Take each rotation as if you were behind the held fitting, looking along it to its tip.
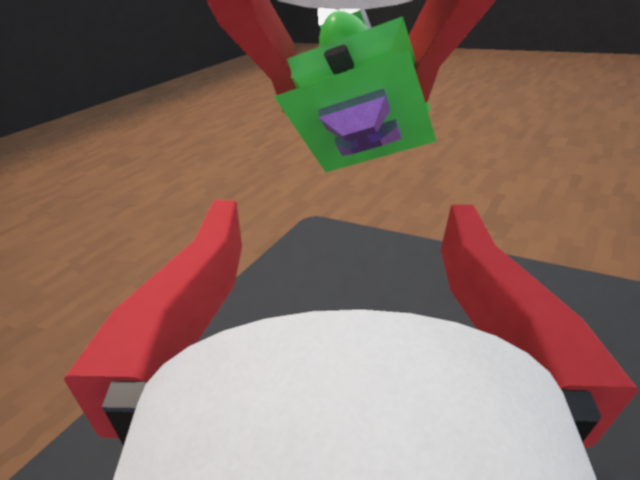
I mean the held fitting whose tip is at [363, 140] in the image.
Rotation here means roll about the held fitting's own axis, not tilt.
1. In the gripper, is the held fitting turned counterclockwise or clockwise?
Clockwise

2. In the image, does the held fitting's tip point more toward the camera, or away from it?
Toward
